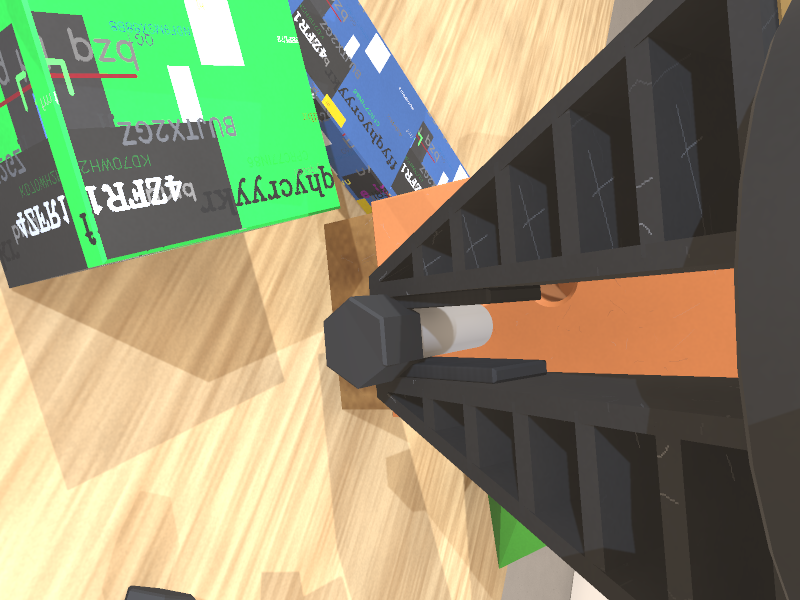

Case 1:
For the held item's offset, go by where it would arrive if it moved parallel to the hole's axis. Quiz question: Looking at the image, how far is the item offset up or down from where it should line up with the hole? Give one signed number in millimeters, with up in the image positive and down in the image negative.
-8.7 mm
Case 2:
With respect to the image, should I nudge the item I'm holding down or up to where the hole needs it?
up
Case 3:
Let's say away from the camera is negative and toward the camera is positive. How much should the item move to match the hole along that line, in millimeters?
+15.9 mm
